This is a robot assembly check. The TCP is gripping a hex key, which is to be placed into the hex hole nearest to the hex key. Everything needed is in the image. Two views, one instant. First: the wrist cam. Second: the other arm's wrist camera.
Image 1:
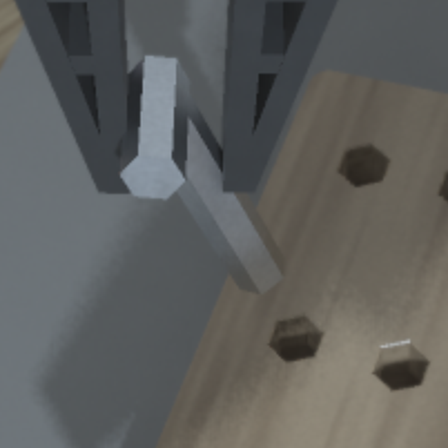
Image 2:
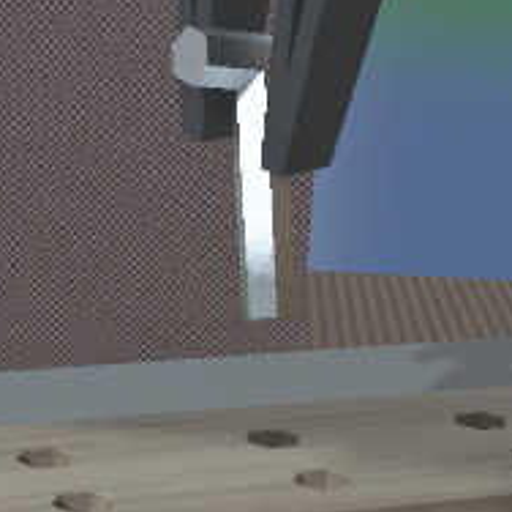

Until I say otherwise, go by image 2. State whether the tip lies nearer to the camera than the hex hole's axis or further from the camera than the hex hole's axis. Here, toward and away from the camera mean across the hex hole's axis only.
Further
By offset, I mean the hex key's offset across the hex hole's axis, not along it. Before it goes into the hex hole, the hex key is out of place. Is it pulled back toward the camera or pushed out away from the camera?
Pushed out
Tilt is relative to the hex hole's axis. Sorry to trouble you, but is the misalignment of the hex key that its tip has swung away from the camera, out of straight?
No
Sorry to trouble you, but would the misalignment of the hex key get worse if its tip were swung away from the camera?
No
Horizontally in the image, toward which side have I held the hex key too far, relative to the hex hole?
The left.
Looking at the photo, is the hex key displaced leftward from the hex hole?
Yes
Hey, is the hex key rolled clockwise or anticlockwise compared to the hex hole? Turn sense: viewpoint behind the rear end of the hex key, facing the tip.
Anticlockwise
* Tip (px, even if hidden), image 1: (262, 275)
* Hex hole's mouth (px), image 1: (295, 337)
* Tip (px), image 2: (270, 321)
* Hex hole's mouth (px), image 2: (273, 438)
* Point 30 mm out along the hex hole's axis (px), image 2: (290, 188)
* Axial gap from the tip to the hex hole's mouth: 13.5 mm
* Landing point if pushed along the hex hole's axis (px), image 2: (262, 428)
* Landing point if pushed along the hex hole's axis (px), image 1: (271, 330)
